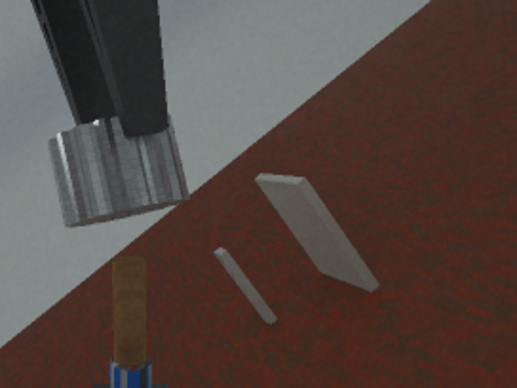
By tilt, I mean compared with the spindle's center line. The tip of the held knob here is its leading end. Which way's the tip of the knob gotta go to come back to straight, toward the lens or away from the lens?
Away

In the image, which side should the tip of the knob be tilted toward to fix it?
Left

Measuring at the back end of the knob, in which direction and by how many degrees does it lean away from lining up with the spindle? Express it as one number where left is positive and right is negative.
+12°

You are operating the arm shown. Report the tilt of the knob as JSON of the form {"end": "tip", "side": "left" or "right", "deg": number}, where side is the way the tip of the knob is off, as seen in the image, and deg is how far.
{"end": "tip", "side": "right", "deg": 12}
